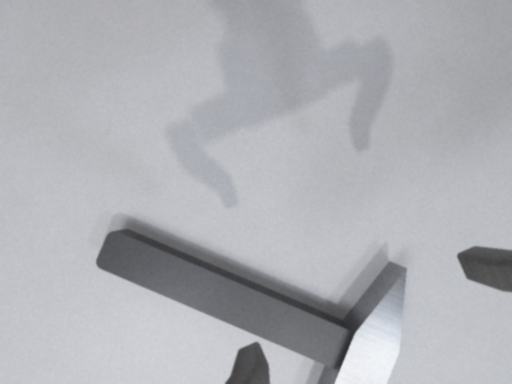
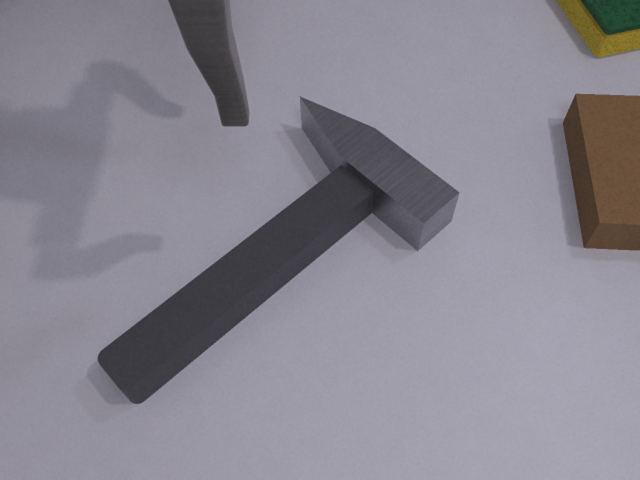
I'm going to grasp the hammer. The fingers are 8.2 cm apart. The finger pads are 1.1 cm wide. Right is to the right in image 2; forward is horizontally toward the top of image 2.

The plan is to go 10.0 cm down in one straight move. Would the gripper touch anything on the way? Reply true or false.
true
